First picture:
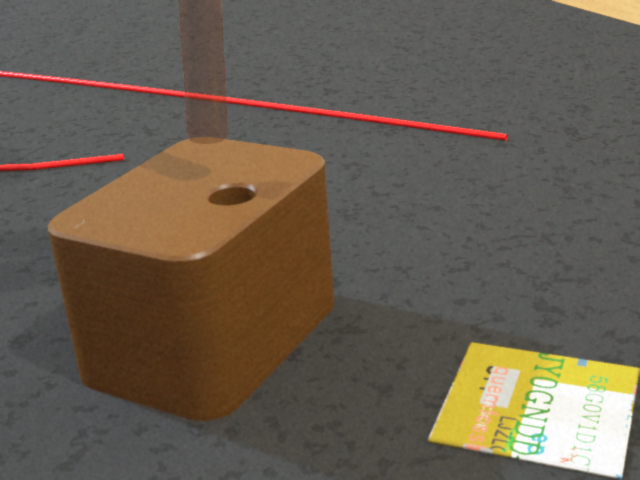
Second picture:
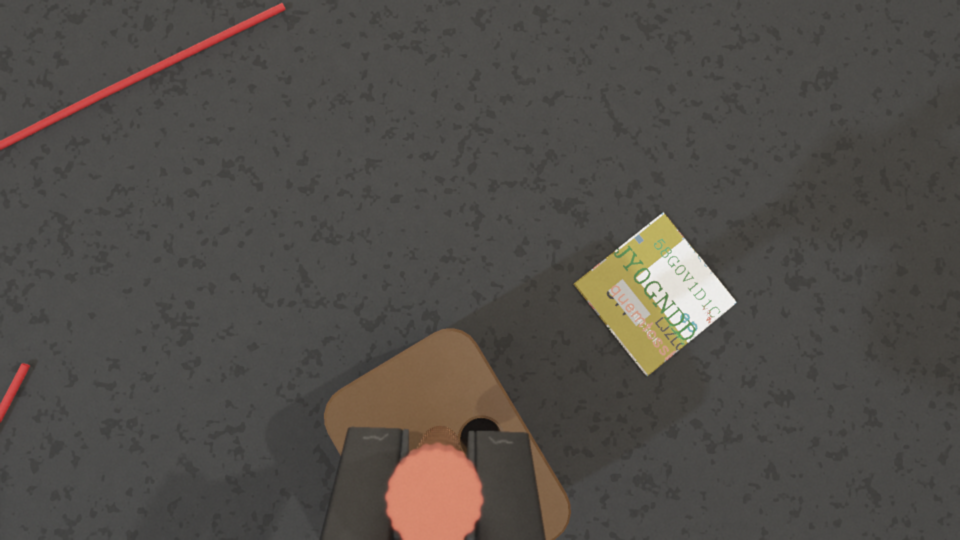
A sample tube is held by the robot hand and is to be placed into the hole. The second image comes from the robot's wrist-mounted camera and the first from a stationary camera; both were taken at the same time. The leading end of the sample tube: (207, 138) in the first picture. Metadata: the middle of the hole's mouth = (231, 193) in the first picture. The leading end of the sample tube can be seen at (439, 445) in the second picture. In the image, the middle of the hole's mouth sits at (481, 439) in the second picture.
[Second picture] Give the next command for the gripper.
Swing the sample tube's back end 4° down in the image, pivoting on its tip. Move the sample tube 10.6 mm right. Then slide it straight in.
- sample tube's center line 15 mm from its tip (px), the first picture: (204, 75)
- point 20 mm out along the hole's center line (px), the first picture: (221, 111)
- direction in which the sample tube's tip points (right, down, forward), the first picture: [0.01, 0.91, 0.42]
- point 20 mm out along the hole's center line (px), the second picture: (486, 452)
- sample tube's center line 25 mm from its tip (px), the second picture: (438, 455)
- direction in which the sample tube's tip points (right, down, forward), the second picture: [-0.04, 0.19, 0.98]
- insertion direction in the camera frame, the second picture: [-0.05, 0.11, 0.99]
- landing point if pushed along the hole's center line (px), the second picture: (440, 439)
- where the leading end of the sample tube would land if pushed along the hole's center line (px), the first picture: (213, 179)
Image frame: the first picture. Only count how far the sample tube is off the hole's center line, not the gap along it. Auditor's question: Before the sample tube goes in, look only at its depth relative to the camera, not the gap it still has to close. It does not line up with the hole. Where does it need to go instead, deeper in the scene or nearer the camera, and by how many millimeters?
Nearer the camera, 9.9 mm
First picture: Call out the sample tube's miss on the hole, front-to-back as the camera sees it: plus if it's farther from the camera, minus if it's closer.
+9.9 mm
